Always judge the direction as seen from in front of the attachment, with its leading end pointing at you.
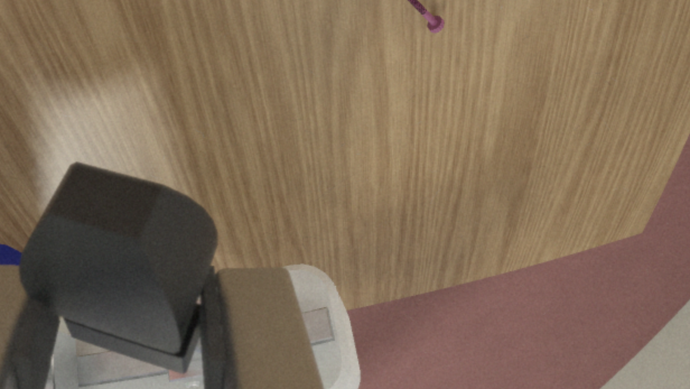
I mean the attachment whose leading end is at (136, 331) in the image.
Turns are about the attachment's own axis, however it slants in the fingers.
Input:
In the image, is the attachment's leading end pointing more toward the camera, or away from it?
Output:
away
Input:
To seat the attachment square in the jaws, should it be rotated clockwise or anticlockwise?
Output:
clockwise
